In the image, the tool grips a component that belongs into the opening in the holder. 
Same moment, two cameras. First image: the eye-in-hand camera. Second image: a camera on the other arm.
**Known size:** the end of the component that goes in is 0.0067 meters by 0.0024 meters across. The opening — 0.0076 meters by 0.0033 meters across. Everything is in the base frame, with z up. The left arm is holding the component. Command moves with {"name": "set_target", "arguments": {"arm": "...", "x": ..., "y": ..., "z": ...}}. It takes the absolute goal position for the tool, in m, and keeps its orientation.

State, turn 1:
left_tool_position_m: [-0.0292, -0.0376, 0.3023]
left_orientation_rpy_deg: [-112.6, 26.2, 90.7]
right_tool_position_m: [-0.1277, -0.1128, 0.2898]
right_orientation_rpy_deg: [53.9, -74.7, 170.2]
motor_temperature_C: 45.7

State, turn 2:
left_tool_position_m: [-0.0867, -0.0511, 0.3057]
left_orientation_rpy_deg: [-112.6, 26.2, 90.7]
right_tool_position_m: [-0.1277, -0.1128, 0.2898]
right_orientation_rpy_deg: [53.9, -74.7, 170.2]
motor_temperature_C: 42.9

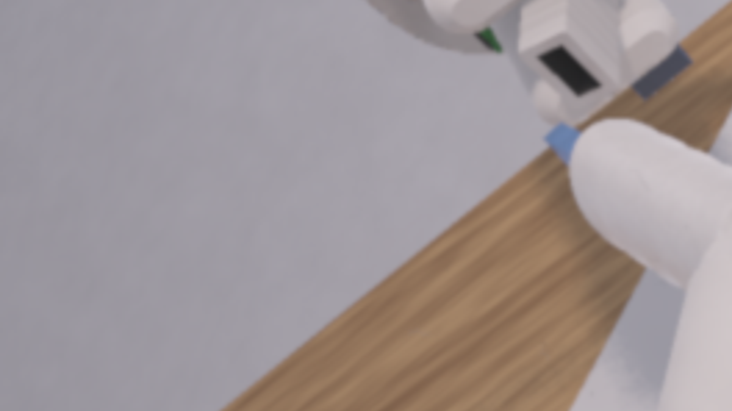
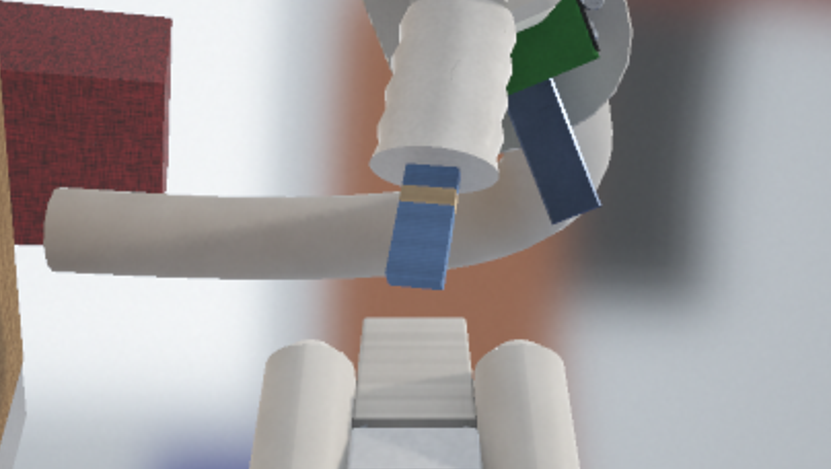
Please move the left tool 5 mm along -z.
{"name": "set_target", "arguments": {"arm": "left", "x": -0.0867, "y": -0.0511, "z": 0.3007}}
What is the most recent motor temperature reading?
42.9 C
